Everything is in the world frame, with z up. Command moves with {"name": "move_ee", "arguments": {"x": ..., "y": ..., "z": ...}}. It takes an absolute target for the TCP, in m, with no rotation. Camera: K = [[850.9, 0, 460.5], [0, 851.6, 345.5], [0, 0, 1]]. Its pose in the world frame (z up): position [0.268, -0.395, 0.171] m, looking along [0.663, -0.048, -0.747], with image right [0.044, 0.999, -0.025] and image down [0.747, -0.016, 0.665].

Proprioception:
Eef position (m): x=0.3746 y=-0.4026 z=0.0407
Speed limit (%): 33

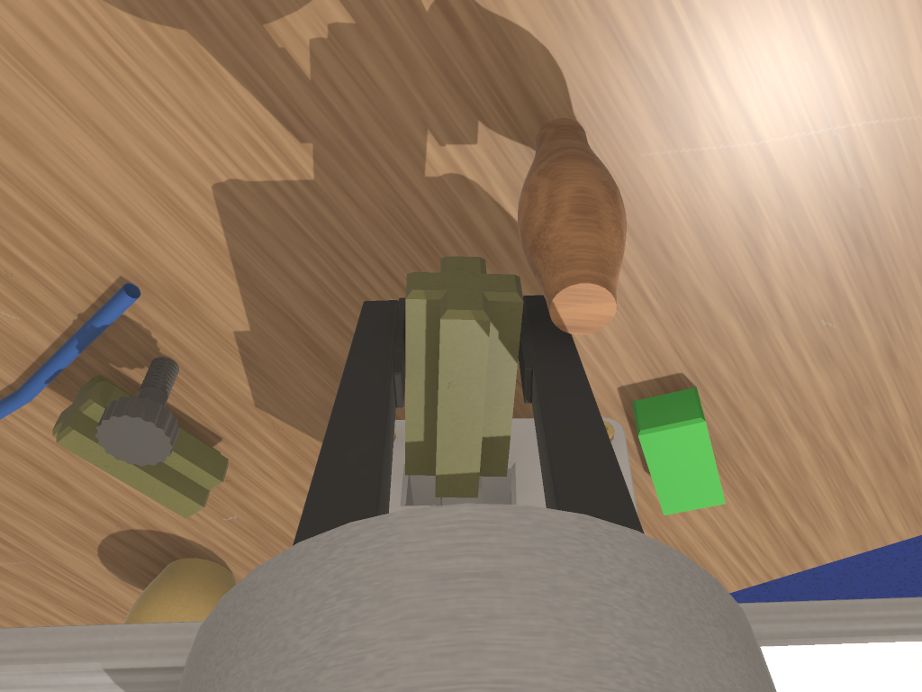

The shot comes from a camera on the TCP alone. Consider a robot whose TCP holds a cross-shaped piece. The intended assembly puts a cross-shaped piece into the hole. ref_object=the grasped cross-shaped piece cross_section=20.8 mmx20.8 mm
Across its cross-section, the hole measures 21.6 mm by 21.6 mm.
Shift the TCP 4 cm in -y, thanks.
{"name": "move_ee", "arguments": {"x": 0.3746, "y": -0.4426, "z": 0.0407}}
